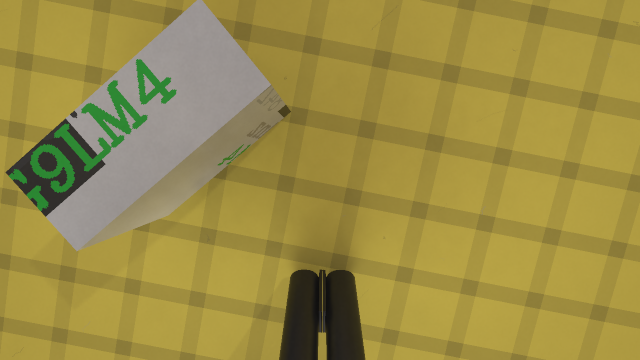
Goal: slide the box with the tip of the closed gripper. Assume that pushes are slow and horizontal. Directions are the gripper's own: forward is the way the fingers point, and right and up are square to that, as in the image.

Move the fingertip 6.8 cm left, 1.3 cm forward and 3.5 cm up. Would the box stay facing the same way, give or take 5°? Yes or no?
No

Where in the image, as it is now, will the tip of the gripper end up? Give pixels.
(154, 189)

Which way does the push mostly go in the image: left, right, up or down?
left

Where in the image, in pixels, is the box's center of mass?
(180, 135)

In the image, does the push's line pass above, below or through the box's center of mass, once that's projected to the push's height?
Below it

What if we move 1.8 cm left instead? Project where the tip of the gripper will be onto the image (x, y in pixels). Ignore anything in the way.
(279, 279)
